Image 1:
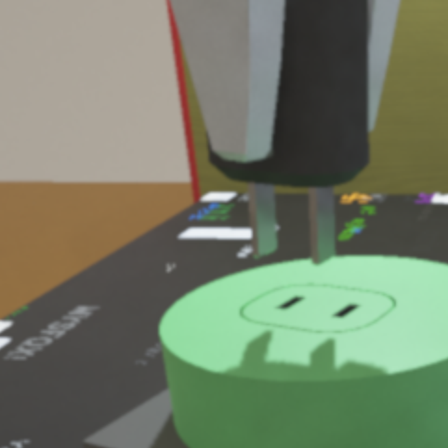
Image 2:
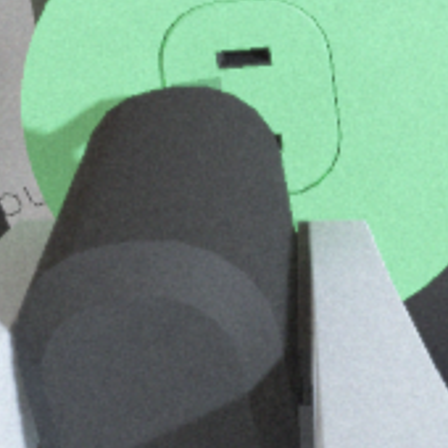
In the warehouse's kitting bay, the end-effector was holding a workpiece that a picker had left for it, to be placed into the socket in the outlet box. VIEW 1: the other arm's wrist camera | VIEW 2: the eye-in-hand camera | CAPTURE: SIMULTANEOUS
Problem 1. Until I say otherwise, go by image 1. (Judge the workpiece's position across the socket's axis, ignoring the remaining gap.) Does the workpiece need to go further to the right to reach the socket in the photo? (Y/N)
Y
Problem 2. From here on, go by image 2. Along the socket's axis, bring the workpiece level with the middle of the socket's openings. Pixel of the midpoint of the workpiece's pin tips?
[215, 93]
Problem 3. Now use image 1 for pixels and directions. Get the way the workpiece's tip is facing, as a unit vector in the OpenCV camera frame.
[-0.01, 0.93, 0.36]
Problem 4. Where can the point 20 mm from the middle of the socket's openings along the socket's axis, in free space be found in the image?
[309, 206]
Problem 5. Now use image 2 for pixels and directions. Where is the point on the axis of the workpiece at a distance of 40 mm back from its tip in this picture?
[167, 349]
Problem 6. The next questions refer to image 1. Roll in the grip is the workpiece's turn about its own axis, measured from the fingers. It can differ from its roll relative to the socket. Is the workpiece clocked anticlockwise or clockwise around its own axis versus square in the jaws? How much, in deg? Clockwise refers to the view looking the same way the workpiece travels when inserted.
anticlockwise, 8°
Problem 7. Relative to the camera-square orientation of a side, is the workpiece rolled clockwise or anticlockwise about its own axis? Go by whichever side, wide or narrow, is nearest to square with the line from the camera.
clockwise
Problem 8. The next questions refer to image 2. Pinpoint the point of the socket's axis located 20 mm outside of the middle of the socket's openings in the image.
[236, 173]
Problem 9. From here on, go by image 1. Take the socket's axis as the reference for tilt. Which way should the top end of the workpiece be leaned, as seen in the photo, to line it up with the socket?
Left
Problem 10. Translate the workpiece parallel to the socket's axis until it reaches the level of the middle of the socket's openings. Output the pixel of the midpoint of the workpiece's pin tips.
[299, 313]
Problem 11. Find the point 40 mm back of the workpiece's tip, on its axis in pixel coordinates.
[284, 32]
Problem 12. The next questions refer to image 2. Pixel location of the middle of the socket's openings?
[249, 101]
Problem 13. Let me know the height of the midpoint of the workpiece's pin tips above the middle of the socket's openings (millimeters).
11.2 mm
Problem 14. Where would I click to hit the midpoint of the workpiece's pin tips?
[205, 130]
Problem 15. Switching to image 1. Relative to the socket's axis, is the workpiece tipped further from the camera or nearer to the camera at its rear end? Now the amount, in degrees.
further, 1°
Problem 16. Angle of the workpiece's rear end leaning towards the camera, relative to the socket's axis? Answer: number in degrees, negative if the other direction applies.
-1
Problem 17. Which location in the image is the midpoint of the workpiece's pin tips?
[293, 257]
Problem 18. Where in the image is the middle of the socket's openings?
[318, 306]
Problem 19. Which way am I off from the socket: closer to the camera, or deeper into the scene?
Closer to the camera.
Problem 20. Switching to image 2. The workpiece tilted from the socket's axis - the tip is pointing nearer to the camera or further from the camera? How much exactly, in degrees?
nearer, 1°
